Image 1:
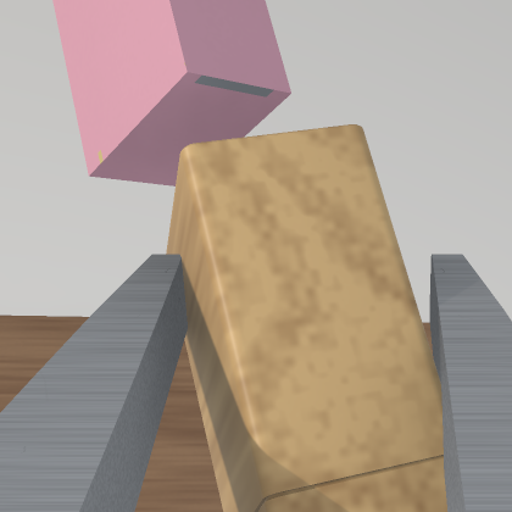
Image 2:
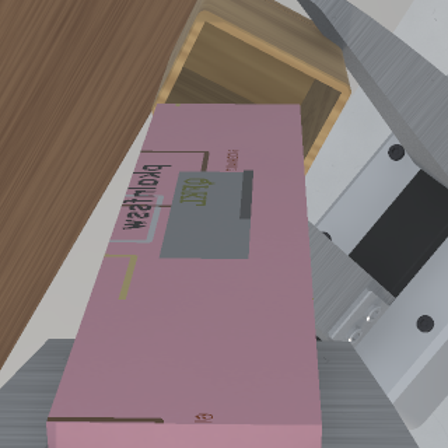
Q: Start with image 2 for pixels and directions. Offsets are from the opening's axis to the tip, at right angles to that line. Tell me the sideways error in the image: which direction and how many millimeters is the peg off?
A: Left, 3.4 mm

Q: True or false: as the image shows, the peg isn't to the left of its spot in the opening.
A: False

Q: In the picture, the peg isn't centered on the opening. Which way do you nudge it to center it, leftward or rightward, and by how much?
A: Rightward, 3.4 mm

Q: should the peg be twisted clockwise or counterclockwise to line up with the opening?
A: clockwise

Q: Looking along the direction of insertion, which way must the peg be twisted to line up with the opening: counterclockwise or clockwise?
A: clockwise

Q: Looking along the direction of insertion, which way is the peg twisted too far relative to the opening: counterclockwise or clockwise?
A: counterclockwise

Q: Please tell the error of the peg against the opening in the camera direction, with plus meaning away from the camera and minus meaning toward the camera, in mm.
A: +6.4 mm

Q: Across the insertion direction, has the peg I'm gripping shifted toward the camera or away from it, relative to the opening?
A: It has shifted away from the camera.
